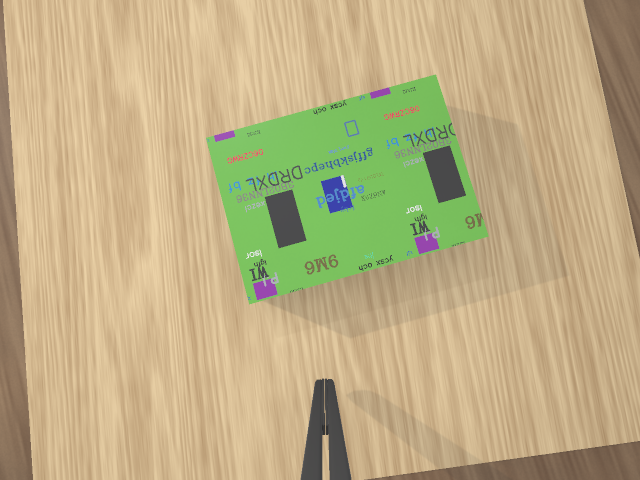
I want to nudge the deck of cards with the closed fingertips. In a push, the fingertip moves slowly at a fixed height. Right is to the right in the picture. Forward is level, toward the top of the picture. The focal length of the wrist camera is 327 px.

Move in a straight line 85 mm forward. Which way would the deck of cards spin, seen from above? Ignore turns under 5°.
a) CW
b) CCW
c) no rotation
a
